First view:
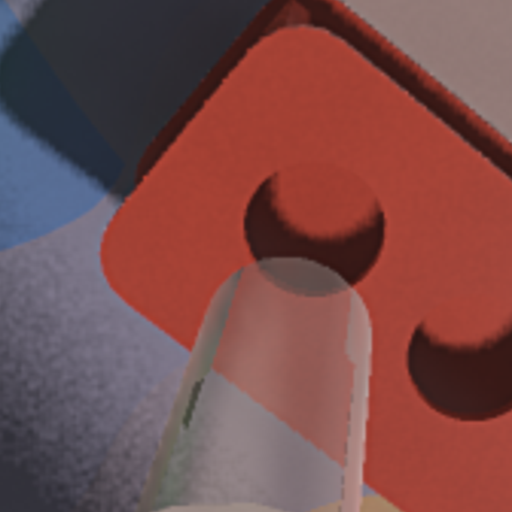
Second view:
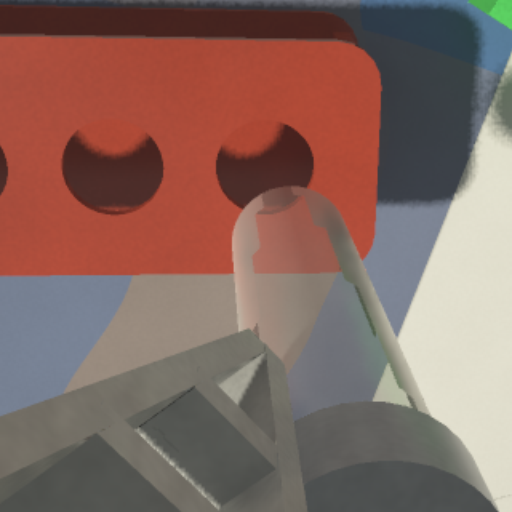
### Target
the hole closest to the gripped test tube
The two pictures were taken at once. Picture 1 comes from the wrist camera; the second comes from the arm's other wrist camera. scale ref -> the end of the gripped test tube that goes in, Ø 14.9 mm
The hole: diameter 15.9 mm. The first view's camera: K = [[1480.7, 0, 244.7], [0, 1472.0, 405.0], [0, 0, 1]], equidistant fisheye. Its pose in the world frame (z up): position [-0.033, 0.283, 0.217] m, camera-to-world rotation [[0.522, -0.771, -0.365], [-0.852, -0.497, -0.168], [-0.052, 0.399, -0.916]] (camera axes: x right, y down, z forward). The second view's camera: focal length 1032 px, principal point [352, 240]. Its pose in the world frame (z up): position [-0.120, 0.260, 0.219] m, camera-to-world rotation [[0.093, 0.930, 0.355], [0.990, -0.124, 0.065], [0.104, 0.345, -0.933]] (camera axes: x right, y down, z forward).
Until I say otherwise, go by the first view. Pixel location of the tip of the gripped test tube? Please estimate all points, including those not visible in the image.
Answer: [288, 332]

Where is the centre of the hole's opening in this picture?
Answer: [314, 230]

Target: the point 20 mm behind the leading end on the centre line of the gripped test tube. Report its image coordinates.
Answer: [268, 428]

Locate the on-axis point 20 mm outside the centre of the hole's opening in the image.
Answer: [312, 287]

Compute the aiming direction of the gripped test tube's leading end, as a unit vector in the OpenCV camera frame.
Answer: [0.10, -0.42, 0.90]

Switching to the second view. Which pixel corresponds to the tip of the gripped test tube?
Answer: [289, 240]

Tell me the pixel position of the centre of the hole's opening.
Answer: [265, 168]

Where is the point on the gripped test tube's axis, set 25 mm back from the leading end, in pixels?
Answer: [307, 310]

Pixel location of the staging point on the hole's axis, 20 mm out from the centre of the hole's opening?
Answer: [269, 207]

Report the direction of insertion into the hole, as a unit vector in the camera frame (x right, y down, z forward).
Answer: [-0.10, -0.35, 0.93]

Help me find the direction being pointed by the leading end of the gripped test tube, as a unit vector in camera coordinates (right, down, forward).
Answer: [-0.13, -0.30, 0.94]

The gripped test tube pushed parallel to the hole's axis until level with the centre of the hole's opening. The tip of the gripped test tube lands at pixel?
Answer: [279, 164]

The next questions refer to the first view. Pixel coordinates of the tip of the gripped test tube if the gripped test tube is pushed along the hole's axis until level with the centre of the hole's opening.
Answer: [295, 221]

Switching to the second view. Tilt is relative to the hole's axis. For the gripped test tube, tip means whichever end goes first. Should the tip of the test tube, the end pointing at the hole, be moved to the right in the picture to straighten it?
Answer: Yes

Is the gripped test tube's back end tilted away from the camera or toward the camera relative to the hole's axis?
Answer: Toward

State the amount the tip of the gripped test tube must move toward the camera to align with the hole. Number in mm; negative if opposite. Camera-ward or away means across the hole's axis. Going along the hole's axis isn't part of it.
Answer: -0.3

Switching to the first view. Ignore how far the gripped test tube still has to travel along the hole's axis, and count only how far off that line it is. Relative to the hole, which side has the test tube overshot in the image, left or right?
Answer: Left
